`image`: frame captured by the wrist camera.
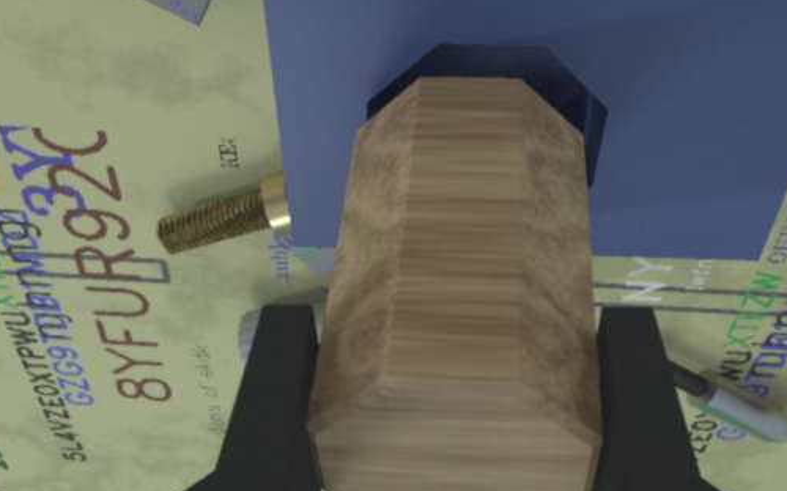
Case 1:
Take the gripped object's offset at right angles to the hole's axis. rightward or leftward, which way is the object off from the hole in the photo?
leftward
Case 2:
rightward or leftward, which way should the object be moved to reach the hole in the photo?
rightward
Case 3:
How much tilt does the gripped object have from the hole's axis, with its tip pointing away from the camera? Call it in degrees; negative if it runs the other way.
-0.7
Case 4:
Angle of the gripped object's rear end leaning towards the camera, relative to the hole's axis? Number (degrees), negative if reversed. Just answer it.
-0.7
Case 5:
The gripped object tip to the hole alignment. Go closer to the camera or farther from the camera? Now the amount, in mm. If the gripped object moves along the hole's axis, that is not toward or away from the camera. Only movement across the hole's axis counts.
0 mm
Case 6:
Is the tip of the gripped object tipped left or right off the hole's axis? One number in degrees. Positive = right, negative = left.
+2.3
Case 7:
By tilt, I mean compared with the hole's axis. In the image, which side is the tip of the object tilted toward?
Right
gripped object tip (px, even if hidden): (468, 163)
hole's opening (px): (483, 145)
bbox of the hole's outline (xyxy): [366, 43, 605, 230]
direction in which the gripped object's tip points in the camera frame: [0.08, -0.76, 0.64]
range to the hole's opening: 15.9 cm
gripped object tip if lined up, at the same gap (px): (484, 163)
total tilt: 2.4°
